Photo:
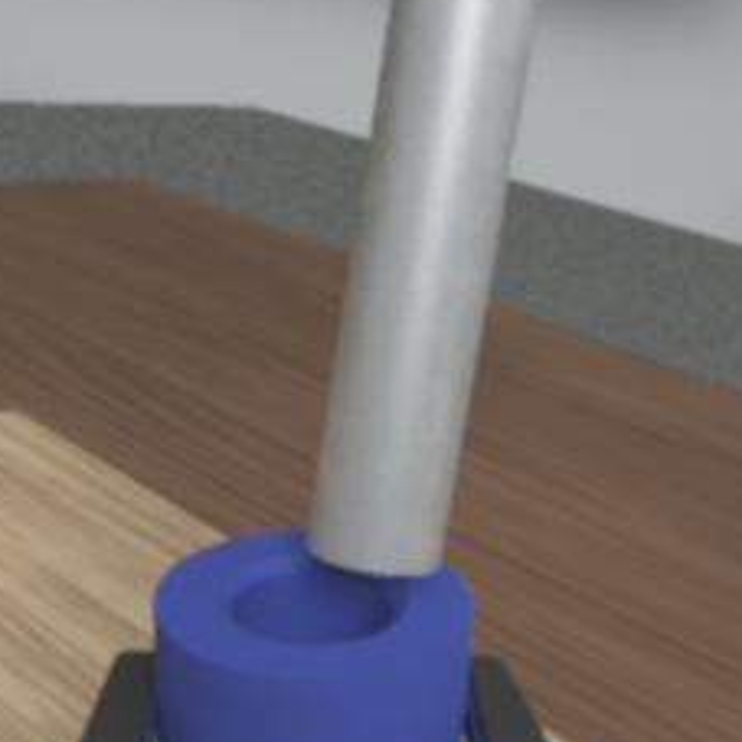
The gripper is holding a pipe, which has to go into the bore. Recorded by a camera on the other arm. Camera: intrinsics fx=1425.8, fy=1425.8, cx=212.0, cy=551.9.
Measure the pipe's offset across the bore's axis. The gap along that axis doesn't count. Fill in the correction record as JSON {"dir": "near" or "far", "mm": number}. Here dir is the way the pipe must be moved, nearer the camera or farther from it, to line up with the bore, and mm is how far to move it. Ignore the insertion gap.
{"dir": "near", "mm": 6.0}
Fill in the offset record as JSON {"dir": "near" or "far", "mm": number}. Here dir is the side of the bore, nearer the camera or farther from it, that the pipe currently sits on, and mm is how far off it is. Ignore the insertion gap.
{"dir": "far", "mm": 6.0}
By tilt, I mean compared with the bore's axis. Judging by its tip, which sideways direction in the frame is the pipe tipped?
Left
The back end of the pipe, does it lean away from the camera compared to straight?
Yes
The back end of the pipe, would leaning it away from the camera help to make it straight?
No
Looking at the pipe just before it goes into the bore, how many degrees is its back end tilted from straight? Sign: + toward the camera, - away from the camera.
-12°
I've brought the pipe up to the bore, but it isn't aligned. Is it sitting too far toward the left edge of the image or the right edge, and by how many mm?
The right edge, 6.0 mm
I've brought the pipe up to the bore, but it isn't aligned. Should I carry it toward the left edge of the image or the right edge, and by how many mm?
The left edge, 6.0 mm
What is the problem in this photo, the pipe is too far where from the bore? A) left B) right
B
